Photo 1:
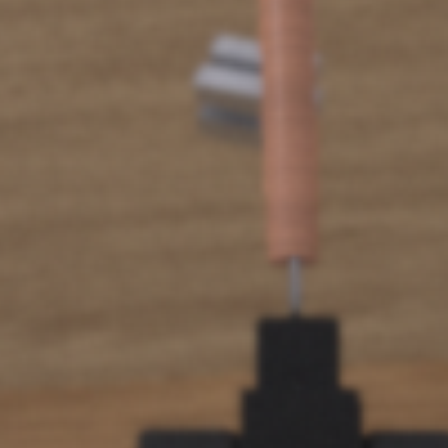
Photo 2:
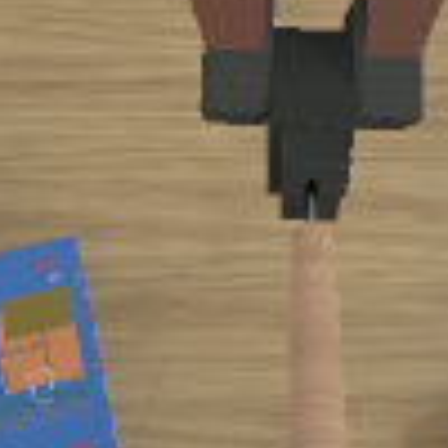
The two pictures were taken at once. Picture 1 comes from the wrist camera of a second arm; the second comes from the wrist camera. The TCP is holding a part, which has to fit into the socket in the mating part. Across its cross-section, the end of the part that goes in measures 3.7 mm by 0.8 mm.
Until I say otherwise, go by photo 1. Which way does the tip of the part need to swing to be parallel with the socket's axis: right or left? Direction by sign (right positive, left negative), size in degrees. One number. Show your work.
Tip at [295, 315]
20 mm back along its center line: [289, 106]
If it were straight, that would be at [291, 100]
The difference has a component of 2.1 px left
At about 9.83 px/mm, that's 2.1 / 9.83 = 0.2 mm
Its tail end leans asin(0.2 / 20) = 1° that way, so its tip points right
=> -1
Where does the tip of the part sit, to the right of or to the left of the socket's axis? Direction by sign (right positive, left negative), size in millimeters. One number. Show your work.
Tip at [295, 315], socket at [295, 318]
Gap along the axis ≈ 0.3 mm
Pushed straight in, it lands at [295, 318]
Its miss has a component of 0.4 px left
Scale that way ≈ 10.85 px/mm
Offset = 0.4 / 10.85 = 0.0 mm
=> 0.0
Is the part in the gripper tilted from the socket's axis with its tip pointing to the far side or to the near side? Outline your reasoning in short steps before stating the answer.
Tip at [295, 315]
20 mm back along its center line: [289, 106]
If it were straight, that would be at [291, 100]
The difference has a component of 4.8 px to the far side
At about 2.3 px/mm, that's 4.8 / 2.3 = 2.1 mm
Its tail end leans asin(2.1 / 20) = 6° that way, so its tip points to the near side
=> near side
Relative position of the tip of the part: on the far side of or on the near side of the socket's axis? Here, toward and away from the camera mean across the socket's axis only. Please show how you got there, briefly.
Photo 1: tip at [295, 315], socket at [295, 318]
Photo 2: tip at [310, 203], socket at [311, 193]
Let g be the gap along the axis, d the offset away from photo 1's camera, and s the offset to the right in photo 1
s ≈ 0.0 mm
In photo 1 it looks 0.3 mm out along the axis: 1.0 g - 0.05 d = 0.3
In photo 2 it looks 1.1 mm out along the axis: 0.72 g + 0.68 d - 0.11 s = 1.1
Solving: g = 0.4 mm, d = 1.2 mm
=> far side
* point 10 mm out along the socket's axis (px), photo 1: [293, 205]
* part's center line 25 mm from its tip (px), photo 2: [316, 401]
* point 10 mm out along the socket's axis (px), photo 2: [314, 259]
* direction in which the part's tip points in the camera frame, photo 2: [0.01, -0.67, 0.74]
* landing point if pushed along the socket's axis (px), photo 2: [310, 201]
